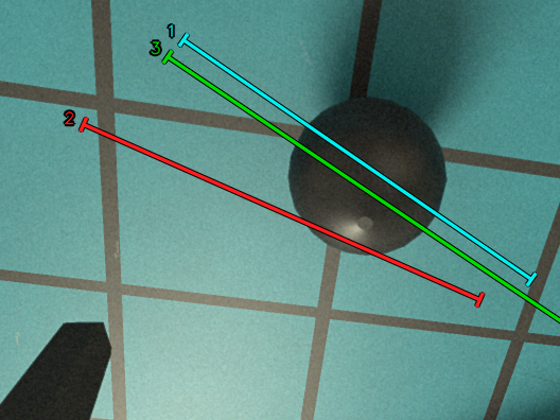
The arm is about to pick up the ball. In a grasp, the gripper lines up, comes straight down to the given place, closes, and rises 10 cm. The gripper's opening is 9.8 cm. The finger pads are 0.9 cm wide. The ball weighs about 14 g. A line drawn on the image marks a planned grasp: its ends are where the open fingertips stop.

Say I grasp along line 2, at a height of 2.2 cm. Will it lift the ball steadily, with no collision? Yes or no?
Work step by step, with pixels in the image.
Open fingertips: (83, 124) and (479, 299)
Way in: clear.
The fingers overlap it by 0.9 cm from their tips.
They only catch its edge, so the first finger pushes it aside.
Answer: No
